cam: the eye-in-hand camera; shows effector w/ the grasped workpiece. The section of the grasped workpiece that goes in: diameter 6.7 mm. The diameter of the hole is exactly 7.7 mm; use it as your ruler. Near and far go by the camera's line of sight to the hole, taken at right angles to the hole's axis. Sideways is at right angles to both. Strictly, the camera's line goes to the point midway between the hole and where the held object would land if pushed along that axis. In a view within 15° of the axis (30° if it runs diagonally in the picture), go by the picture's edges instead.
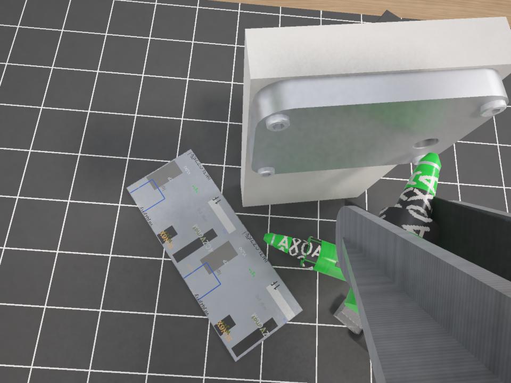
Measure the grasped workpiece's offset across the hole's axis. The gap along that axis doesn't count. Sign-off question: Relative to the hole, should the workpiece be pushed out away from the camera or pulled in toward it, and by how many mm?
Out away from the camera, 2 mm

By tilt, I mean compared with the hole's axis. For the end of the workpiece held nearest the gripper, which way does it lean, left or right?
left

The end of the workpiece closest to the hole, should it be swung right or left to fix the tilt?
It should be swung left.

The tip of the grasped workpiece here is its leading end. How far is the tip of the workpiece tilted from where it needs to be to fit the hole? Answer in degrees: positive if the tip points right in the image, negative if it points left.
+26°

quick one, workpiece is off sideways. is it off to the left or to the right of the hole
to the right

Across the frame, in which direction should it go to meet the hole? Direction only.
left

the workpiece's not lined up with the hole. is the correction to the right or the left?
to the left

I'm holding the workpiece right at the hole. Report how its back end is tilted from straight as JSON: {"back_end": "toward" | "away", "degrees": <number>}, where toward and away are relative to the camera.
{"back_end": "toward", "degrees": 20}

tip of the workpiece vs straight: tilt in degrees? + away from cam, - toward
+20°

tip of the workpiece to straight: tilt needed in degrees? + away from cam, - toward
-20°
